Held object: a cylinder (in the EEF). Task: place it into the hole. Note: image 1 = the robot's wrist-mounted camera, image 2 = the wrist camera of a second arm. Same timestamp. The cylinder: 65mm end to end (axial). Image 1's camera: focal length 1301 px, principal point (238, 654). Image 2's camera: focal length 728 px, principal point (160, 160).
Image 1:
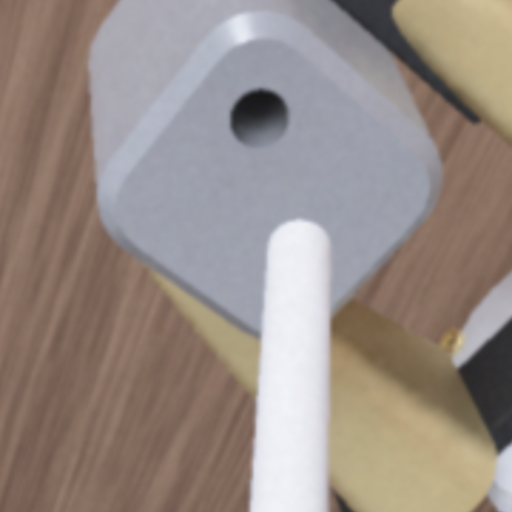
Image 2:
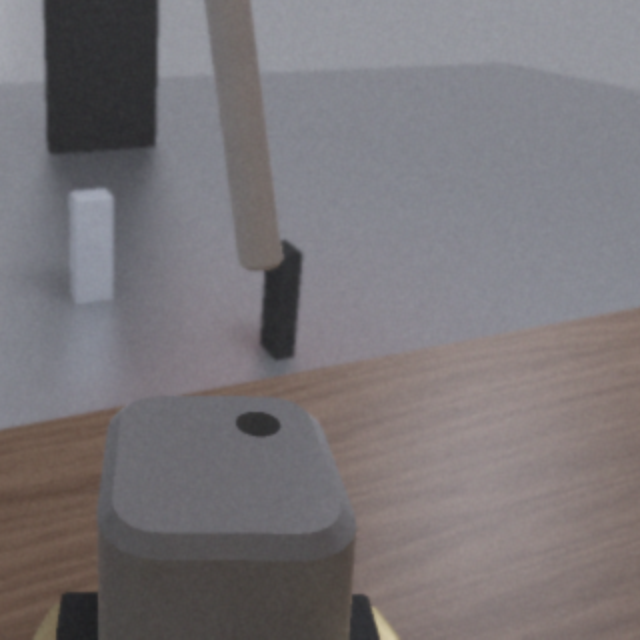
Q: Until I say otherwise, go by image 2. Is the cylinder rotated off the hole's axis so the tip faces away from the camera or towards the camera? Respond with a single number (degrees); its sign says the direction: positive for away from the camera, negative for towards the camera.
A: -4

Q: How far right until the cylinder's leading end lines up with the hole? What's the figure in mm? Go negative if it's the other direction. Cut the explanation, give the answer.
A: +0.3

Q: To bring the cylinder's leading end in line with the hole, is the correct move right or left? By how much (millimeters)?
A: Right, 0.3 mm

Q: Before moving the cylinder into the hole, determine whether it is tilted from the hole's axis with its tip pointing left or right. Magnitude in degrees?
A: Right, 9 deg

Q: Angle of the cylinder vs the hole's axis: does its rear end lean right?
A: No

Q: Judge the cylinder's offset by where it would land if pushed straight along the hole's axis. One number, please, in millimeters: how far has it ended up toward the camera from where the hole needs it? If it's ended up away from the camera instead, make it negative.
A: +1.8 mm

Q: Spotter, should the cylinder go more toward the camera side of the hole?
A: No

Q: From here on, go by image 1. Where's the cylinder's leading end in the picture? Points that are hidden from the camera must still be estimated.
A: (299, 244)

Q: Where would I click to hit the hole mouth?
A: (259, 119)

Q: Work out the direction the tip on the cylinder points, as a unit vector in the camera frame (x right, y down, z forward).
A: [0.05, -0.75, 0.66]

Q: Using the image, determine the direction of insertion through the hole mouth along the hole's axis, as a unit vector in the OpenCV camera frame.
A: [-0.11, -0.71, 0.69]

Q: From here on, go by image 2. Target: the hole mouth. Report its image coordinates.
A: (258, 423)

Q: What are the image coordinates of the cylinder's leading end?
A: (261, 266)

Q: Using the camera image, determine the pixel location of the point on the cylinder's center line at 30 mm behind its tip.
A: (231, 30)

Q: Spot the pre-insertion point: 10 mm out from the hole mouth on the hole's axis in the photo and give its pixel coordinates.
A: (260, 356)

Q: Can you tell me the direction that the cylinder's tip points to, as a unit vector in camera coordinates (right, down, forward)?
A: [0.14, 0.98, 0.12]

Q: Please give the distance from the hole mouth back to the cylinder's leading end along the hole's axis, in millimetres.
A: 23.4 mm

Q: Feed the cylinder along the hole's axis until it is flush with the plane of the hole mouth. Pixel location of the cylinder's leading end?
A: (255, 430)

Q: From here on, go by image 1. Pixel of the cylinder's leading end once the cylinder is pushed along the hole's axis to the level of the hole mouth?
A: (268, 133)

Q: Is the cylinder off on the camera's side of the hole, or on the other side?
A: the other side

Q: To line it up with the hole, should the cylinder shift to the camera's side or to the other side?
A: the camera's side
